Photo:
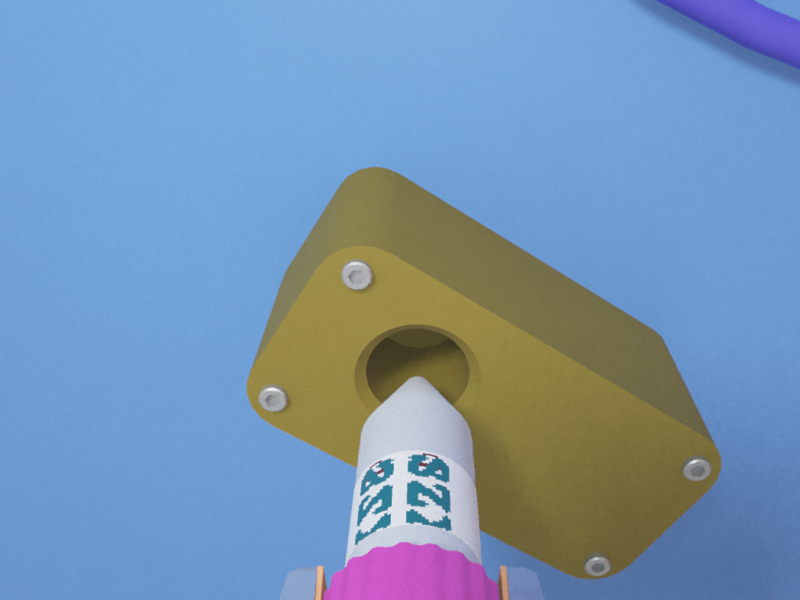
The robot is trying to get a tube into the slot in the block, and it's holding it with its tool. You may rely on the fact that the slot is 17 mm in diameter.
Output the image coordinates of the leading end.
(417, 387)

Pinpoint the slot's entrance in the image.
(417, 379)

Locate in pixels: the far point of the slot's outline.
(416, 422)

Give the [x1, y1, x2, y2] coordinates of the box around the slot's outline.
[365, 334, 469, 422]

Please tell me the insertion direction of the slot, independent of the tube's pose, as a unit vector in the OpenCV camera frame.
[0.02, -0.48, 0.88]

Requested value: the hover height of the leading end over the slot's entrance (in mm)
1.9 mm

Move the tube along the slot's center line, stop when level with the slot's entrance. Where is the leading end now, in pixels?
(417, 380)

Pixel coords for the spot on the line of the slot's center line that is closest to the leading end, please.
(417, 385)

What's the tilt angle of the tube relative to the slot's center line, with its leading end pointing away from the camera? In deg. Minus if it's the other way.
0
